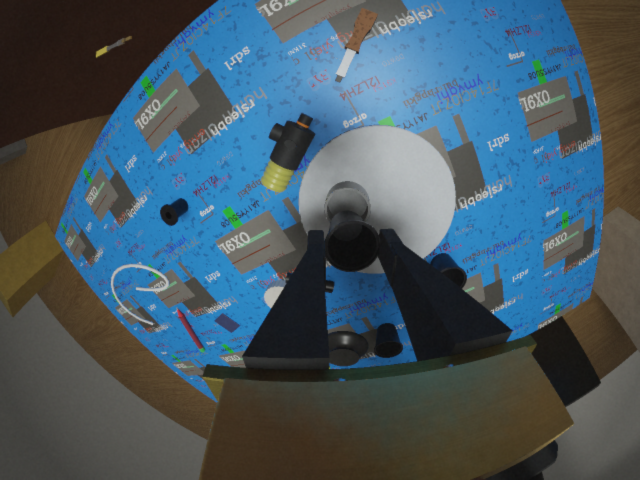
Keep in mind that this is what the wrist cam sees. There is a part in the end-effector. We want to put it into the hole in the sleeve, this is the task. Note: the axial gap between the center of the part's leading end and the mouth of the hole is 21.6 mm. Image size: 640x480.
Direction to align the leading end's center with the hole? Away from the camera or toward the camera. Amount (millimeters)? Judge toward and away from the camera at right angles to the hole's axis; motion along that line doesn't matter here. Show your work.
Leading end at (346, 226), hole at (347, 209)
Gap along the axis ≈ 21.6 mm
Pushed straight in, it lands at (346, 214)
Its miss has a component of 5.3 px away from the camera
Scale that way ≈ 1.11 px/mm
Offset = 5.3 / 1.11 = 4.8 mm
Answer: 4.8 mm toward
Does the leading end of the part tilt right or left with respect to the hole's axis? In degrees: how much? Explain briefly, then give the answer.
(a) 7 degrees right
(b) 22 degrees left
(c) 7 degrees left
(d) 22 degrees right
Leading end at (346, 226)
30 mm back along its center line: (351, 244)
If it were straight, that would be at (345, 247)
The difference has a component of 5.8 px right
At about 1.54 px/mm, that's 5.8 / 1.54 = 3.8 mm
Its back end leans asin(3.8 / 30) = 7° that way, so its leading end points left
Answer: c
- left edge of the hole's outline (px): (326, 209)
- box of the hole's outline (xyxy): [327, 190, 368, 228]
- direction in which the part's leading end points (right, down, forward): [-0.02, -0.44, 0.90]
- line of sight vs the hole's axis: 23 degrees
